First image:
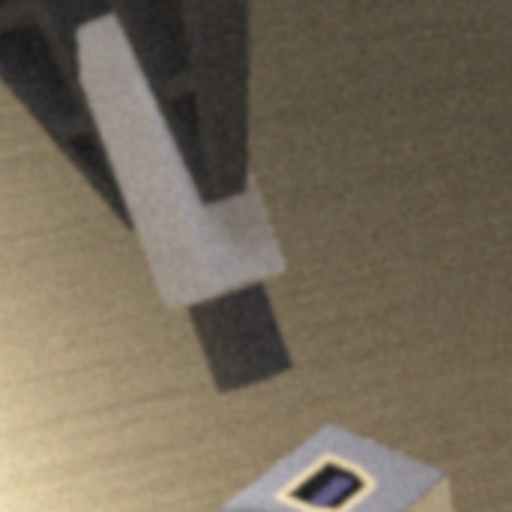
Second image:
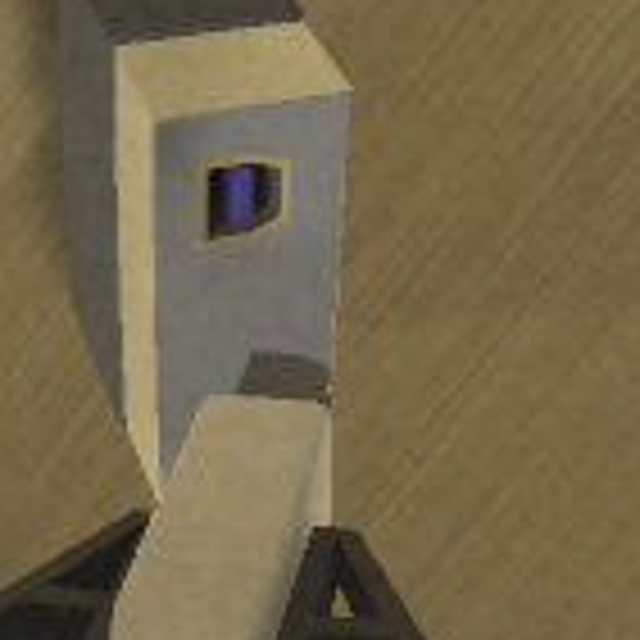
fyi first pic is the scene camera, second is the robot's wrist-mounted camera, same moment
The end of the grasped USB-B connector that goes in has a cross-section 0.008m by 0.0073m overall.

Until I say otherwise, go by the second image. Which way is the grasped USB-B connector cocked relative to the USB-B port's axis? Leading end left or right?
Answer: Right
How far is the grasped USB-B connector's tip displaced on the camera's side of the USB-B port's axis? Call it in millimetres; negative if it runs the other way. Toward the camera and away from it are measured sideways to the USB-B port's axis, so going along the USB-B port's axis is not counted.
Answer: -5.3
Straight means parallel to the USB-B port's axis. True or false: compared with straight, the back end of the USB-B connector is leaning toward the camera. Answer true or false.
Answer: true
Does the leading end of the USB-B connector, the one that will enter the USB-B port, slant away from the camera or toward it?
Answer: away
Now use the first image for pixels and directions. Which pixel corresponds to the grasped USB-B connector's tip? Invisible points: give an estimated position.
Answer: [260, 380]
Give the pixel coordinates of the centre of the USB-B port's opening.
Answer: [329, 487]
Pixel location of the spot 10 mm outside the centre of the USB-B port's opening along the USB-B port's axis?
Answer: [321, 429]
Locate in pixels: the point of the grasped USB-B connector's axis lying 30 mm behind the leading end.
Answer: [177, 154]
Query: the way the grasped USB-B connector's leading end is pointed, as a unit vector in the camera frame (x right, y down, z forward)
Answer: [0.31, 0.94, 0.13]
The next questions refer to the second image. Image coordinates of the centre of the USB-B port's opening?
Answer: [243, 198]
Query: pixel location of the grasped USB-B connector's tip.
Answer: [292, 389]
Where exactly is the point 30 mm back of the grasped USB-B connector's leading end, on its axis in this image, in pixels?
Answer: [227, 576]
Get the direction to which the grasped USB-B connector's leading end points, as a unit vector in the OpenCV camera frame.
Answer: [-0.01, -0.34, 0.94]
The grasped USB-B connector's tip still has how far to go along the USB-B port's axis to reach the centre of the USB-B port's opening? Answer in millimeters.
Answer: 21.4 mm
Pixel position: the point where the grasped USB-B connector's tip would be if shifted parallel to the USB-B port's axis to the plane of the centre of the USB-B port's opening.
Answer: [220, 256]
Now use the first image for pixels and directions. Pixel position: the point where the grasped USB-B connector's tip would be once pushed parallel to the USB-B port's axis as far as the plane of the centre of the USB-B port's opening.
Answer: [281, 509]
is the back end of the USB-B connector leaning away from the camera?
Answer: yes
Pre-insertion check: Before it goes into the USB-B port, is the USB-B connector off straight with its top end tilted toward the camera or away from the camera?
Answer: Its top end is tilted 31.6° away from the camera.
